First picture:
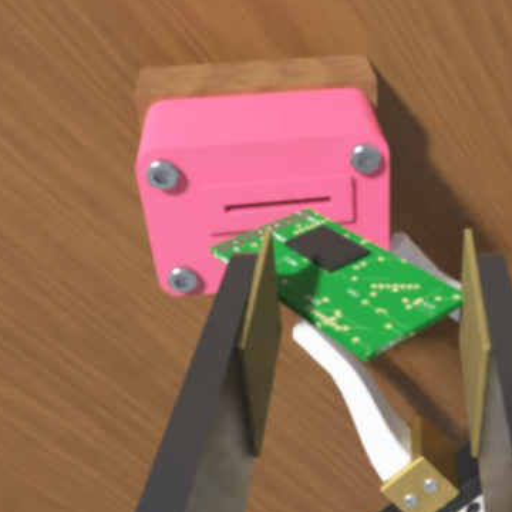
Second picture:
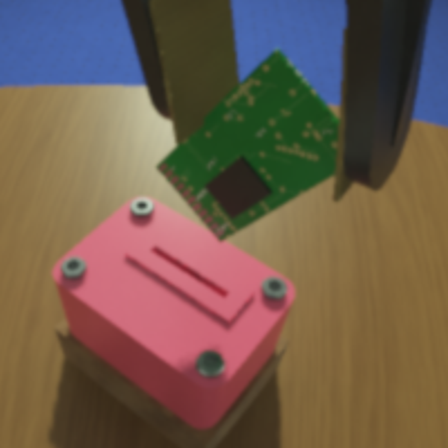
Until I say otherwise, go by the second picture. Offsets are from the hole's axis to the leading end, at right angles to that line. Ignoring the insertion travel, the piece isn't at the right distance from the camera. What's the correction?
Bring it closer to the camera.
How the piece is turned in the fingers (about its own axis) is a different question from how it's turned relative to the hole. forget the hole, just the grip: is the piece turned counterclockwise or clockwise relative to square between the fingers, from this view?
counterclockwise
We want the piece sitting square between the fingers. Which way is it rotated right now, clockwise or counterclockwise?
Right now it's rotated counterclockwise, by 1.9°.
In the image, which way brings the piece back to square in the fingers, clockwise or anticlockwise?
clockwise
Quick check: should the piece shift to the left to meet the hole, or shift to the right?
It should shift to the right.
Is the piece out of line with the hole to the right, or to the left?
left
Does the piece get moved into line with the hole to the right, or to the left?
right
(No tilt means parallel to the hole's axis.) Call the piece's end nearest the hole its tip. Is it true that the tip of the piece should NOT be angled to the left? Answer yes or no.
yes
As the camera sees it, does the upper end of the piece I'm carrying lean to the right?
Yes
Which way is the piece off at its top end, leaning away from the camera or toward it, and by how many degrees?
Toward the camera, 17.1°
